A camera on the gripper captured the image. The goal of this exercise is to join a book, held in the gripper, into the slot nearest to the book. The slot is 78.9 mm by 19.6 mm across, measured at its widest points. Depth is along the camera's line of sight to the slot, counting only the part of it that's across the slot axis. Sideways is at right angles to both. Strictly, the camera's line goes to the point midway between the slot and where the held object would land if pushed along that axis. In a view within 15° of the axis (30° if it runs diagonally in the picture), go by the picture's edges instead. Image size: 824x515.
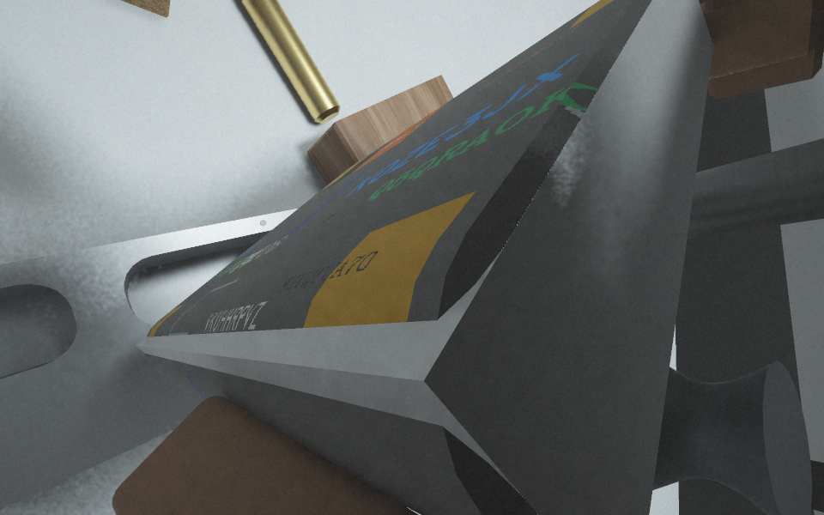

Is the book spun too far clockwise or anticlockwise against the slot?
anticlockwise
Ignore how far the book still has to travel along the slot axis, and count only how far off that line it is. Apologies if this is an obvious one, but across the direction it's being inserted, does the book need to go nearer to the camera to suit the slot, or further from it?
further
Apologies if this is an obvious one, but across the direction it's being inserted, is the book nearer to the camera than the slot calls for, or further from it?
nearer
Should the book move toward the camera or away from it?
away
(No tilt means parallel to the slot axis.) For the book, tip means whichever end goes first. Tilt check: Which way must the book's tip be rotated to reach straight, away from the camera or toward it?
The tip must be rotated 5° away from the camera.
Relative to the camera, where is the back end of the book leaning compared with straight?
Away from the camera
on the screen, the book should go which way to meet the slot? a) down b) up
b
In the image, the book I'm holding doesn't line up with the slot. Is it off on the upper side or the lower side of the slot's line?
lower
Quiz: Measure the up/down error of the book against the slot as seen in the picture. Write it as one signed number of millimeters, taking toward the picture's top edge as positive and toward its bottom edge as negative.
-1 mm
